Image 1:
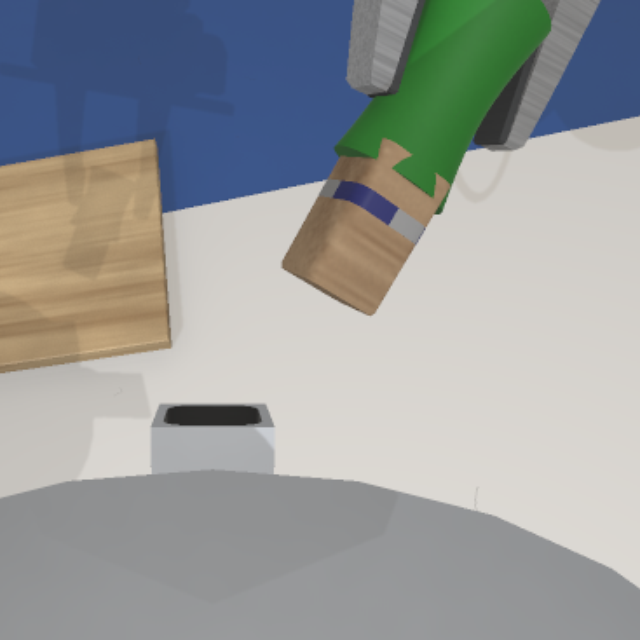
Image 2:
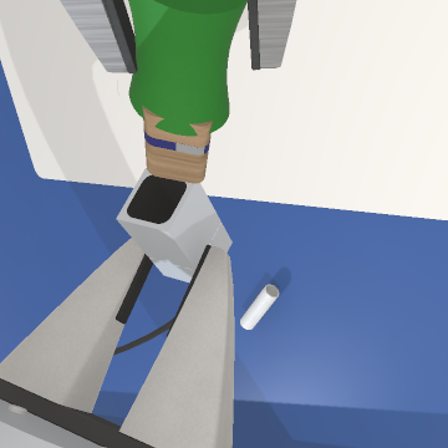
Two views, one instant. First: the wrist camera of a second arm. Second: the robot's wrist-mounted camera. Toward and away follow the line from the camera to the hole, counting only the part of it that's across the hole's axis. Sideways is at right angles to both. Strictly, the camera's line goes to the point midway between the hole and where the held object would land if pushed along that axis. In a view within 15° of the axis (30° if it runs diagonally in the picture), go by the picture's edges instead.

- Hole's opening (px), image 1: [212, 414]
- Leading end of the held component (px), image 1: [324, 291]
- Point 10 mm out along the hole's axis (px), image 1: [212, 353]
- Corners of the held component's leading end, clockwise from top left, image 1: [277, 265], [310, 279], [375, 318], [337, 301]
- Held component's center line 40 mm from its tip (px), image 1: [468, 42]
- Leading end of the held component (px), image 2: [178, 155]
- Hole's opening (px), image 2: [156, 198]
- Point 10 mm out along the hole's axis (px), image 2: [139, 173]
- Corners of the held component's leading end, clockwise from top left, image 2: [153, 125], [208, 136], [202, 185], [146, 174]
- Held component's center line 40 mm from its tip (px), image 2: [184, 6]
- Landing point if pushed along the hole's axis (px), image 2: [208, 209]
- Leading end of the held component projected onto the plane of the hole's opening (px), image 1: [320, 414]
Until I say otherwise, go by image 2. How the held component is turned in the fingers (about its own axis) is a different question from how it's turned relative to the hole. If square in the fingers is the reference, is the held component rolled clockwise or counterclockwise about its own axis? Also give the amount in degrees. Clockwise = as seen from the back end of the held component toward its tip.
Clockwise, 6°
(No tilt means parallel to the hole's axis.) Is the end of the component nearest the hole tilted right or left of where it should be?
left
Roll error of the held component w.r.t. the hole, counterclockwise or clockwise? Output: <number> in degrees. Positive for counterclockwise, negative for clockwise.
19
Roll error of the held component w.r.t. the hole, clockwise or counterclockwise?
Counterclockwise
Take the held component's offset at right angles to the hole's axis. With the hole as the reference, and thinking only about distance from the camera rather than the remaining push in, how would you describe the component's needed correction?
Further from the camera
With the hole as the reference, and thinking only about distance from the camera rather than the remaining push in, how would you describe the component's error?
Closer to the camera than the target
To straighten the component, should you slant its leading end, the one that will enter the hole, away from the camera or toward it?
toward
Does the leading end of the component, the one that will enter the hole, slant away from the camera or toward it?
away
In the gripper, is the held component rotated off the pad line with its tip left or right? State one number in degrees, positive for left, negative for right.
13
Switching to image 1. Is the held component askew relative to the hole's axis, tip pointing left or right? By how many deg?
Left, 29°
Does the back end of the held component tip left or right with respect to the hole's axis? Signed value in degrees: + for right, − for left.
29
